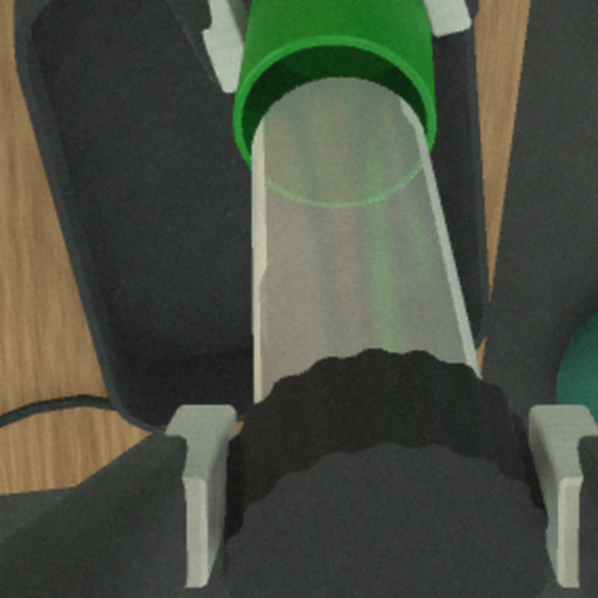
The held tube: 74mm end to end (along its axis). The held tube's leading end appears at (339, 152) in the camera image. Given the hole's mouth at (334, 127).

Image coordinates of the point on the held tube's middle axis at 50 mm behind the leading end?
(368, 390)

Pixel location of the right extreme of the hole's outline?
(427, 132)

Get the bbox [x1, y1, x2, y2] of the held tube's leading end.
[260, 82, 416, 218]

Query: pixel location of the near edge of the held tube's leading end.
(342, 81)

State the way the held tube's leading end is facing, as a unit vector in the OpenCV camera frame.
[-0.09, -0.55, 0.83]

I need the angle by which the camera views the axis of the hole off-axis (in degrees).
32°

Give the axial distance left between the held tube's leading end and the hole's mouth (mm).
2.7 mm

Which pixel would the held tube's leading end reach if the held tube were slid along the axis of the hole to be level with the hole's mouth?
(339, 141)

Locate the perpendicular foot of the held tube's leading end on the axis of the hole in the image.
(334, 137)

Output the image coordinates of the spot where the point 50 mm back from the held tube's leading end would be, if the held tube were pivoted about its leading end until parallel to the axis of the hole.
(326, 412)

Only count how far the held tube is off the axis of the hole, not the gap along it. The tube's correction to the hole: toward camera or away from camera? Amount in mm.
Toward camera, 2.3 mm.

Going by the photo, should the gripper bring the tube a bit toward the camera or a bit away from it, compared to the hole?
A bit toward the camera, 2.3 mm.

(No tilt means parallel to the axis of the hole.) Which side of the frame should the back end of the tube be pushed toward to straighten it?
Left

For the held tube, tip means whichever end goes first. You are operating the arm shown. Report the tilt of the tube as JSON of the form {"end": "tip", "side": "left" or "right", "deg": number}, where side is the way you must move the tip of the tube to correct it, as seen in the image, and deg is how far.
{"end": "tip", "side": "right", "deg": 5}

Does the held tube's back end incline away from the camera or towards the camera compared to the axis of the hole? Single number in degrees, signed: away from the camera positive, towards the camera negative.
-4
